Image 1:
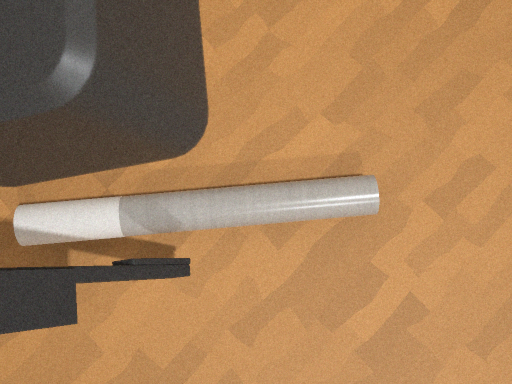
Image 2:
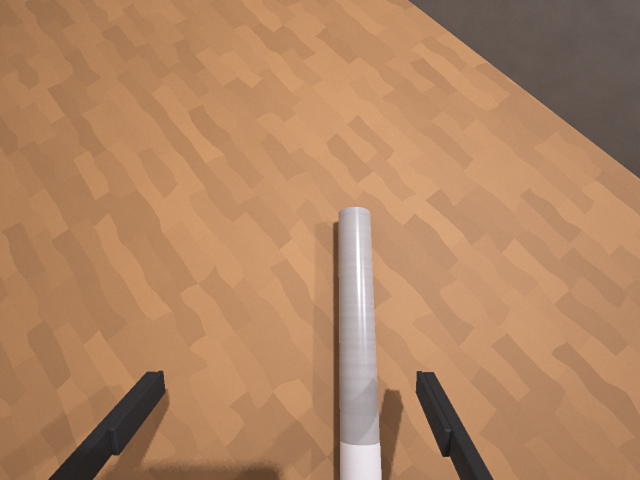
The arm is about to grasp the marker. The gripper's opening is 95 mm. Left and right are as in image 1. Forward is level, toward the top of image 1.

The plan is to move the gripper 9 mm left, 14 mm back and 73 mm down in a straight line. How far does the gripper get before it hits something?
About 25 mm
